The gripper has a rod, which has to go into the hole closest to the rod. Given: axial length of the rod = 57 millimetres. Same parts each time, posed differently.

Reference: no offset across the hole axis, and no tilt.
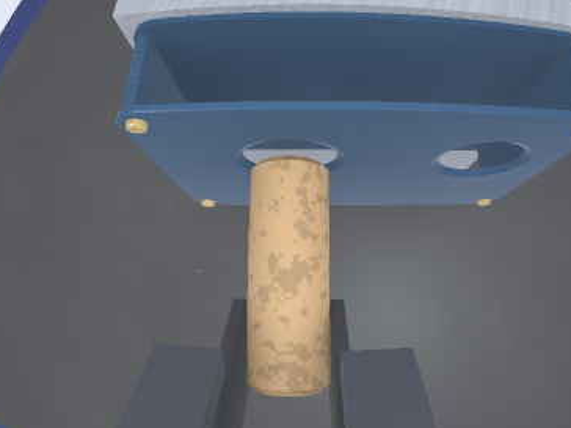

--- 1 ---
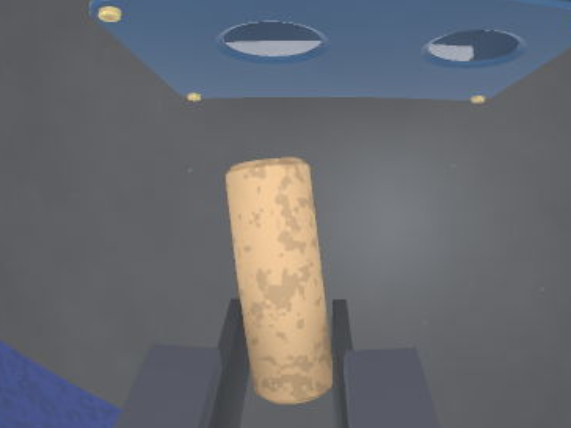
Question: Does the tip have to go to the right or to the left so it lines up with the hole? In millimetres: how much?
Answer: Right, 1 mm

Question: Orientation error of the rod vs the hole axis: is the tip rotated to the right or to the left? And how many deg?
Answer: Left, 7 deg
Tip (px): (266, 163)
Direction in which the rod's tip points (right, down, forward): [-0.12, -0.99, 0.07]

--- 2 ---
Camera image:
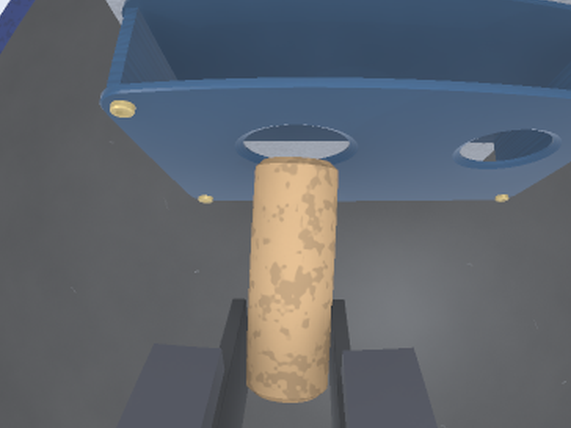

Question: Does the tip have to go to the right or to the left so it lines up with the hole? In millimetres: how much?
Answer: 0 mm

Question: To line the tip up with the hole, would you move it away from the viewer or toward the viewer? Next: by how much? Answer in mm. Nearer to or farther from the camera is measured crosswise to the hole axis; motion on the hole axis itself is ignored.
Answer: Toward, 5 mm

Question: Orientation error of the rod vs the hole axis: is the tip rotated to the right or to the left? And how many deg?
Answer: Right, 2 deg
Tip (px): (297, 162)
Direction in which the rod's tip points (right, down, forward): [0.05, -0.99, 0.12]

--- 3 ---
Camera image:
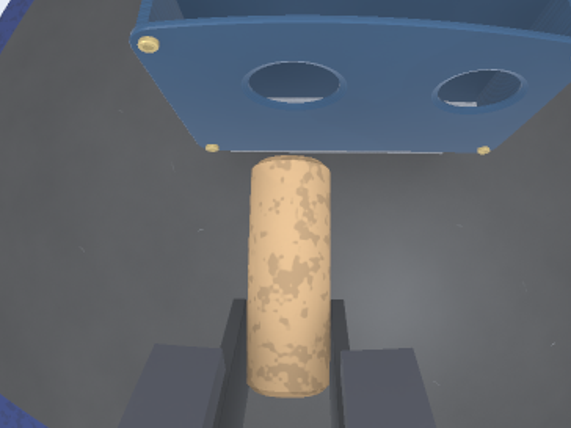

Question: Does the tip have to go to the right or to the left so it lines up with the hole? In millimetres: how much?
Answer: 0 mm

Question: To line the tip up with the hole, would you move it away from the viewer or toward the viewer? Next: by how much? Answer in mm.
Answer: Toward, 2 mm

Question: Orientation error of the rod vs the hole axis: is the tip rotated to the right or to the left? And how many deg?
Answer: 0 deg
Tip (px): (290, 165)
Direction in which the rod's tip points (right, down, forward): [0.01, -0.96, 0.27]

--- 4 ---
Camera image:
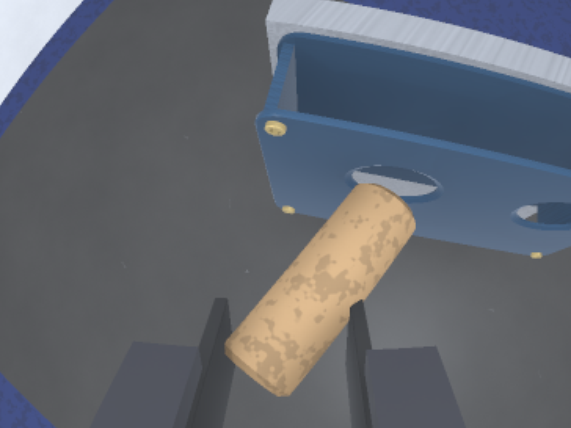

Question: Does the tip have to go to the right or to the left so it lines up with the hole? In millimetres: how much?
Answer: Right, 1 mm

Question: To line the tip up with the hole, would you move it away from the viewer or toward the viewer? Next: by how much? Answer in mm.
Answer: Away, 4 mm

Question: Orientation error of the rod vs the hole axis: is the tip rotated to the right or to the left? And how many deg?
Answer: Right, 25 deg
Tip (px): (387, 204)
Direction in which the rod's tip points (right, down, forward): [0.62, -0.70, 0.37]

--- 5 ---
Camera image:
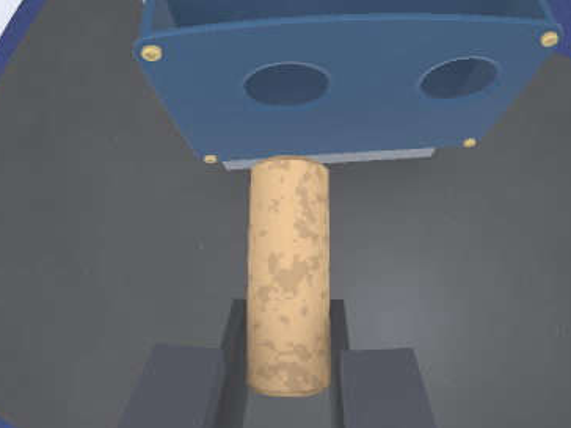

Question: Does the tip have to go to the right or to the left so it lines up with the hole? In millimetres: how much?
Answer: 0 mm

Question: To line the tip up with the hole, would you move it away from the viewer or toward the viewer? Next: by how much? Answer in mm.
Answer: Away, 3 mm

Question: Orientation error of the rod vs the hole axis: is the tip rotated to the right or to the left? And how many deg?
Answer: Right, 4 deg
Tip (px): (290, 166)
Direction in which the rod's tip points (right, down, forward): [0.00, -0.96, 0.29]

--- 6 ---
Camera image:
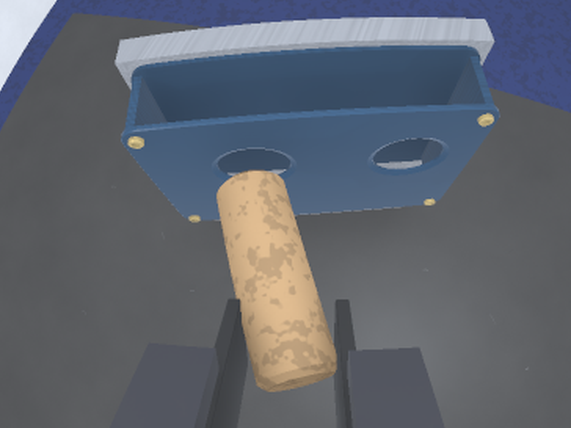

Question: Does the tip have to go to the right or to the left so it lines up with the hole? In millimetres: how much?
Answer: Right, 1 mm

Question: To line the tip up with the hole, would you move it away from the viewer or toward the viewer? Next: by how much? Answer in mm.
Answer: Away, 16 mm

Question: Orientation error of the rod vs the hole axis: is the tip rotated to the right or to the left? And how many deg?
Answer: Left, 10 deg
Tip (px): (249, 187)
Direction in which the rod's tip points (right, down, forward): [-0.27, -0.79, 0.55]

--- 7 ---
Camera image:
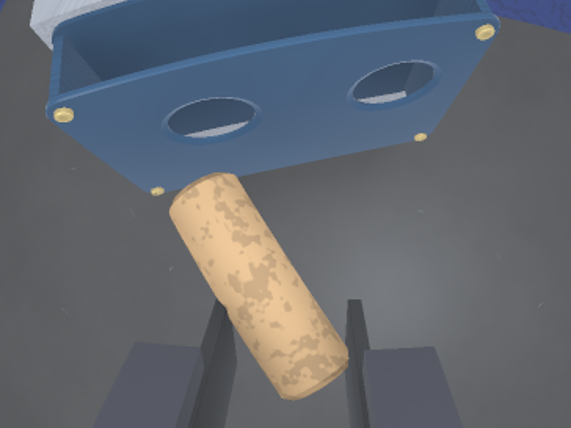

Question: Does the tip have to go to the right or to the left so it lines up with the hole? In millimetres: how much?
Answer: Right, 6 mm

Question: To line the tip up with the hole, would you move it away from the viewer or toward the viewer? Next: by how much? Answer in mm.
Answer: Away, 1 mm

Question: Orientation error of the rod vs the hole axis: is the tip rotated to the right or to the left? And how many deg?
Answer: Left, 21 deg
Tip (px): (200, 191)
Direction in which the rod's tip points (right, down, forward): [-0.55, -0.81, 0.23]
